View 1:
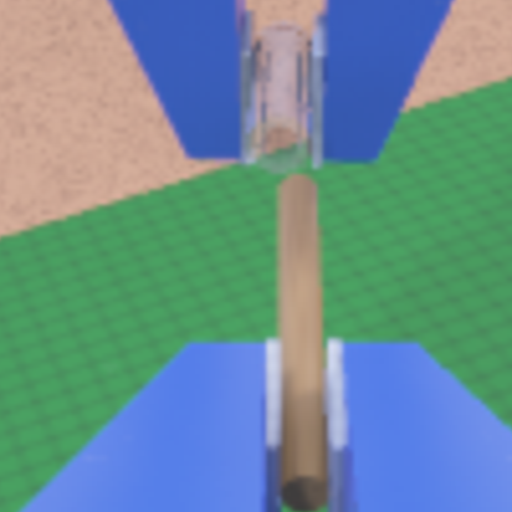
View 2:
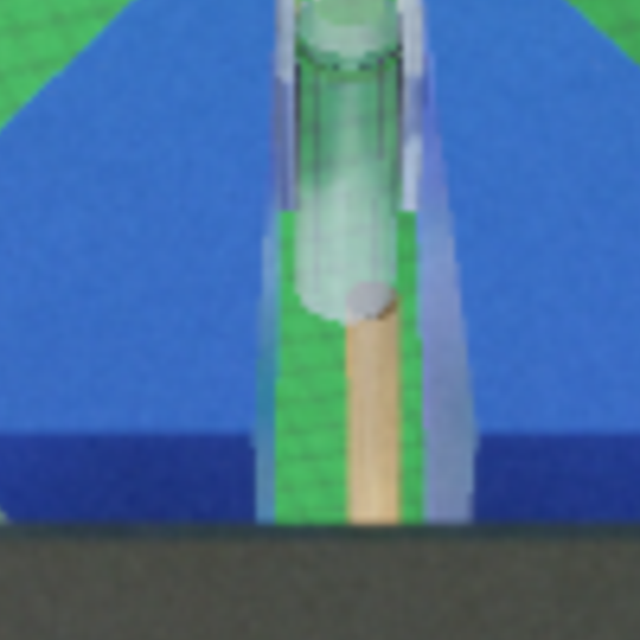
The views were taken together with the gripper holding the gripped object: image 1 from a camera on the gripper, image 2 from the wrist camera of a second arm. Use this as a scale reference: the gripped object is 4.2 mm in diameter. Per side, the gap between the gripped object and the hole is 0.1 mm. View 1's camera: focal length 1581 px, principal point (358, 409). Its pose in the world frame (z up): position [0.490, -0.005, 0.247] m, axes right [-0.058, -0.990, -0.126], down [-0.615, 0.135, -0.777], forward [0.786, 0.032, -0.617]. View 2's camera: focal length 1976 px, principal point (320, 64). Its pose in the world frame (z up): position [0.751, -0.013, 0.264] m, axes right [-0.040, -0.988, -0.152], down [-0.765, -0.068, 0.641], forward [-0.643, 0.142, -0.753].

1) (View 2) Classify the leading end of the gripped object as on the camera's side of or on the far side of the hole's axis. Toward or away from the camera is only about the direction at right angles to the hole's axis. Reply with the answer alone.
Far side
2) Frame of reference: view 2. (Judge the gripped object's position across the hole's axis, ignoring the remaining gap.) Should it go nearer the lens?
Yes
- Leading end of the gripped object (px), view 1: (298, 190)
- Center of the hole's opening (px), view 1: (279, 144)
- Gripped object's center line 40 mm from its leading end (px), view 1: (303, 421)
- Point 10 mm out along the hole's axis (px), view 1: (277, 189)
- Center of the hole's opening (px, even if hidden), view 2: (346, 286)
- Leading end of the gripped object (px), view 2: (372, 300)
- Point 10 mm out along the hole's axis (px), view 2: (345, 378)
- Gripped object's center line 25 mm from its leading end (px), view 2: (374, 502)
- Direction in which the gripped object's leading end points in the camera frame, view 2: [-0.02, -0.76, -0.65]
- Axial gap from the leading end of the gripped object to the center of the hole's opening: 0.46 cm
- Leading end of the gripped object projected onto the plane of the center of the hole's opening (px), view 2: (373, 257)
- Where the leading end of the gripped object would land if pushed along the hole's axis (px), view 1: (298, 170)
